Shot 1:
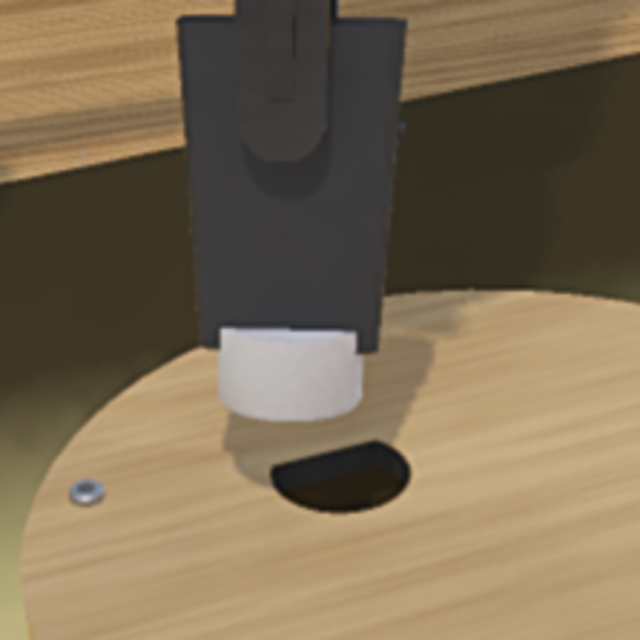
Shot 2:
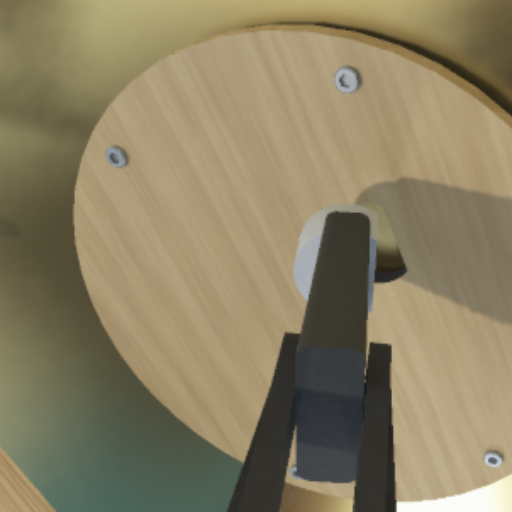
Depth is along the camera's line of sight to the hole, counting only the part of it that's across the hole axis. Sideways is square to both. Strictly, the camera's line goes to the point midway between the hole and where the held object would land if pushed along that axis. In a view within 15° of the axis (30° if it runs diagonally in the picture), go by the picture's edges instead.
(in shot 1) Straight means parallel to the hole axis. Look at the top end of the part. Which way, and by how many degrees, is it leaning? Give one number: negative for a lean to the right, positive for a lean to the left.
-2°
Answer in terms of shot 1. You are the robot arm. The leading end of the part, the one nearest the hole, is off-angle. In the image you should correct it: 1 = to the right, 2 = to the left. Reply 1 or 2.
1
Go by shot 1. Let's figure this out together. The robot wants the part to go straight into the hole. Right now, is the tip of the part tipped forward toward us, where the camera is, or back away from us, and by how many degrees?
Forward toward us, 14 degrees.
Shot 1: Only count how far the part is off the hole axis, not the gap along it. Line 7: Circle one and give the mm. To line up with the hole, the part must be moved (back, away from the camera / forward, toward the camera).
Back, away from the camera, 1 mm
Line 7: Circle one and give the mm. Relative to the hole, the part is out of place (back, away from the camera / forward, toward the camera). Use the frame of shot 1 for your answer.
Forward, toward the camera, 1 mm
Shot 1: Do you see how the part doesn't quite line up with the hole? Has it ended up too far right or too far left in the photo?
It's ended up too far left.
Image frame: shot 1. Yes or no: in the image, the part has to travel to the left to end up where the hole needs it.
No
